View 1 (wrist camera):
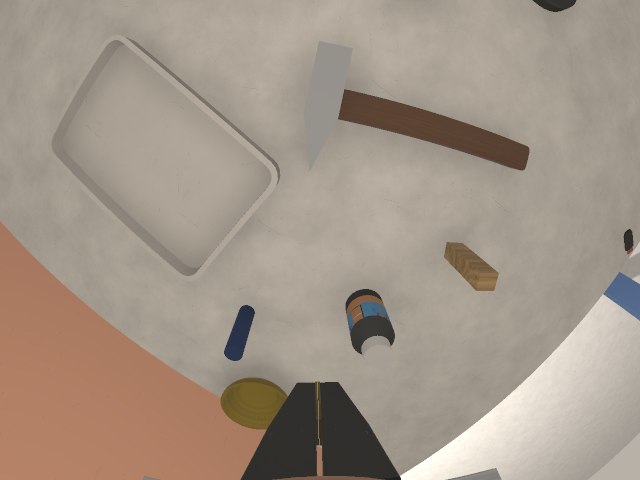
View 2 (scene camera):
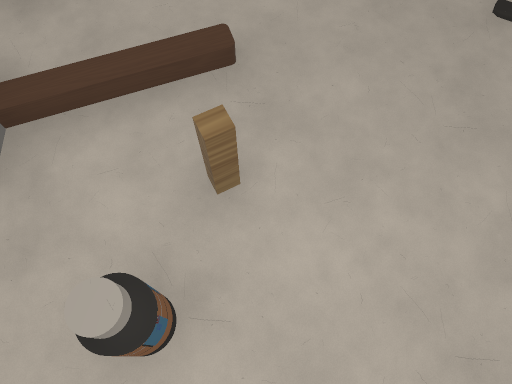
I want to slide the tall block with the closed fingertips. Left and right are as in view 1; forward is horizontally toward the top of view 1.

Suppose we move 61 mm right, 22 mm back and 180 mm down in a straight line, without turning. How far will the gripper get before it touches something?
All the way
